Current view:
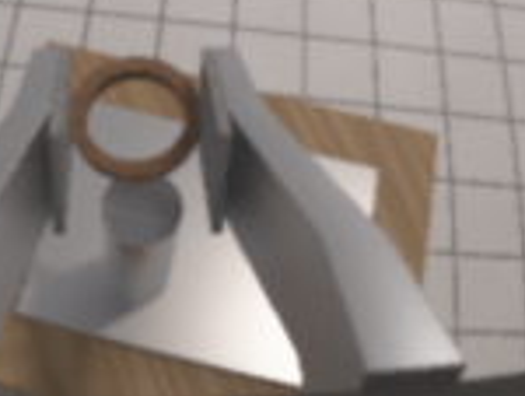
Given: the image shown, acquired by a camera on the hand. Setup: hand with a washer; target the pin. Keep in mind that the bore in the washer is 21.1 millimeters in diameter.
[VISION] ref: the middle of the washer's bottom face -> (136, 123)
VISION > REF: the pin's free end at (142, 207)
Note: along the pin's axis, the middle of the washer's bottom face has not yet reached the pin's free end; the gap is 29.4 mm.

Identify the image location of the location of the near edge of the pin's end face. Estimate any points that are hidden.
(139, 246)
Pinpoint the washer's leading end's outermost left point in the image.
(72, 121)
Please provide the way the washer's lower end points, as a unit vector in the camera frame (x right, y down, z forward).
[0.08, 0.50, 0.86]
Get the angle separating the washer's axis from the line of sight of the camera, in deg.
25
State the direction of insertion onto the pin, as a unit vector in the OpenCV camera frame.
[0.00, 0.53, 0.85]
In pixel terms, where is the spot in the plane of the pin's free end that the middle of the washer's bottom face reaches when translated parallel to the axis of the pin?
(133, 179)
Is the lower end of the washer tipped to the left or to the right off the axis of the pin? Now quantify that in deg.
4° right
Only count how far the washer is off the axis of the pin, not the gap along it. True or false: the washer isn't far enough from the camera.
False
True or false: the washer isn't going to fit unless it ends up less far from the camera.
True
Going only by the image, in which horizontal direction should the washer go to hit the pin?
Rightward
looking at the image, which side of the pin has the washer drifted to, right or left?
left
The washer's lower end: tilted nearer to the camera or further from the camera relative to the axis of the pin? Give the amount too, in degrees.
3° further
